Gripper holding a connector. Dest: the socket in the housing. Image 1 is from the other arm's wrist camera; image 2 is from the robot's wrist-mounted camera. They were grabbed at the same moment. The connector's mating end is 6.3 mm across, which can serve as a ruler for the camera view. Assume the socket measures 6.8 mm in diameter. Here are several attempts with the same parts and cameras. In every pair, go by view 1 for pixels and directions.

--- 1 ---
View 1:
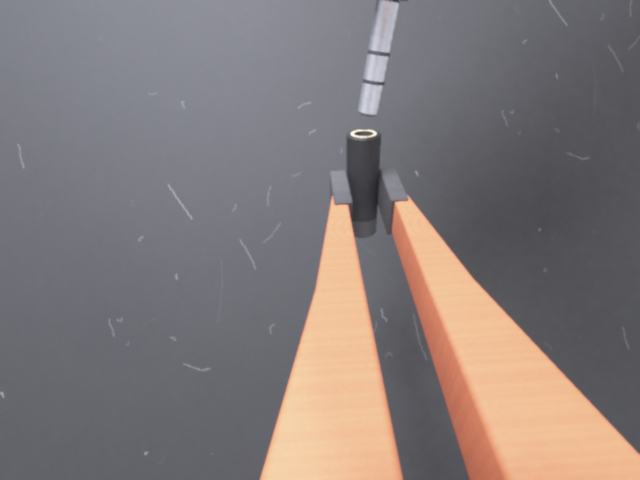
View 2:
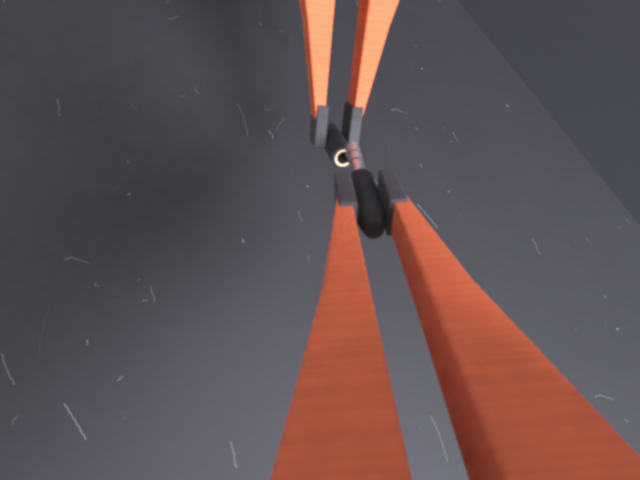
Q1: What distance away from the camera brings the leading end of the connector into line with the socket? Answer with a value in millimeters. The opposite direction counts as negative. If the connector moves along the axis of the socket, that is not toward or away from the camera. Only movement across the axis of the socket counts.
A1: 9

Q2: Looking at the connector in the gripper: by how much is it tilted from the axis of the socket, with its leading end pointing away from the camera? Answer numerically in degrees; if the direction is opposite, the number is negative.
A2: -4

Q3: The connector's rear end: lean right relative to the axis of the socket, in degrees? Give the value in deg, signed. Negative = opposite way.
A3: 9
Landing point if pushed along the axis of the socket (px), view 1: (366, 142)
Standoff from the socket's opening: 8 mm

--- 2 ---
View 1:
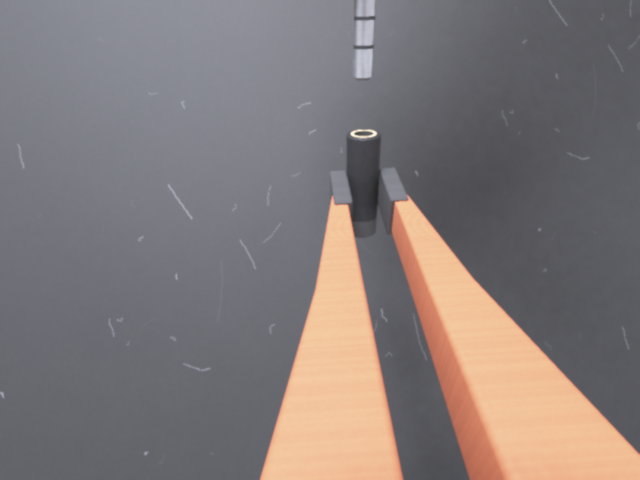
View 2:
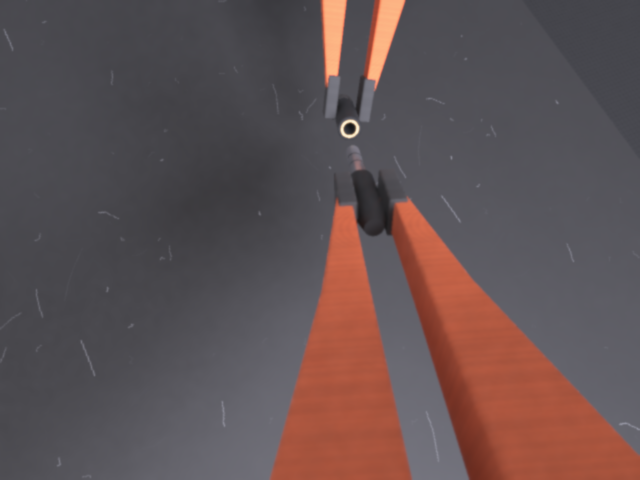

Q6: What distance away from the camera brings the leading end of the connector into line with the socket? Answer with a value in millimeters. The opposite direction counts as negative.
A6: -4

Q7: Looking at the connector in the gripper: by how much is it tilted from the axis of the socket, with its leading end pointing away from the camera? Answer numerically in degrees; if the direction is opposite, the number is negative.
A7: 1

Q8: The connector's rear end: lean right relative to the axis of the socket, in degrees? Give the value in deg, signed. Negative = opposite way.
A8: 1
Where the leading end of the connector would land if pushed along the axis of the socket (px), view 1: (361, 129)
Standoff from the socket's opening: 16 mm

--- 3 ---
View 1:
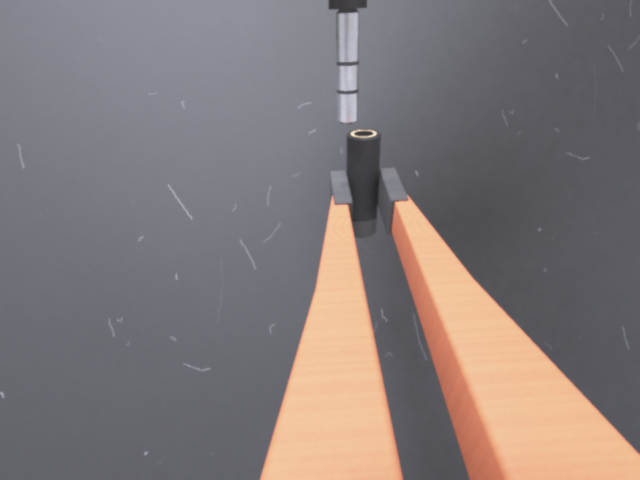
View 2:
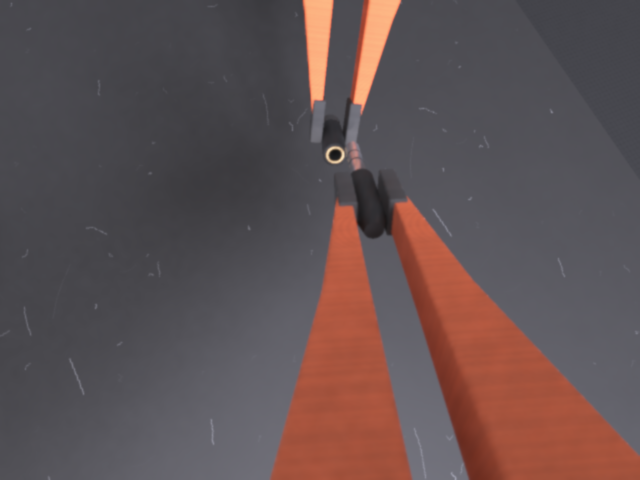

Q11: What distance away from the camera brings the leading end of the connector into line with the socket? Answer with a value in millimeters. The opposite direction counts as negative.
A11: 8

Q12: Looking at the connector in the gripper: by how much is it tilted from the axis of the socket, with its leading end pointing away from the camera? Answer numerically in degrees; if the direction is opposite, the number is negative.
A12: 0

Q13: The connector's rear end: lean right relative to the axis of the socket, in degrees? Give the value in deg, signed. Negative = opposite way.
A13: 0
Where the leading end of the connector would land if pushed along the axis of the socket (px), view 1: (347, 141)
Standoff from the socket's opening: 6 mm
